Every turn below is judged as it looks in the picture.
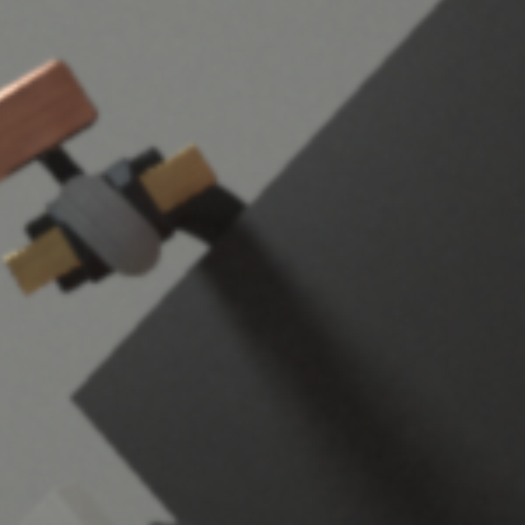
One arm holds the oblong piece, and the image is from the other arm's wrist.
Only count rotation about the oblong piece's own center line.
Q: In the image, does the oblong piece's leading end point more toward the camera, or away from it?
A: Toward

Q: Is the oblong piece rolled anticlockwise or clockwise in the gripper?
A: Anticlockwise

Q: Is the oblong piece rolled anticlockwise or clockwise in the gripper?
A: Anticlockwise
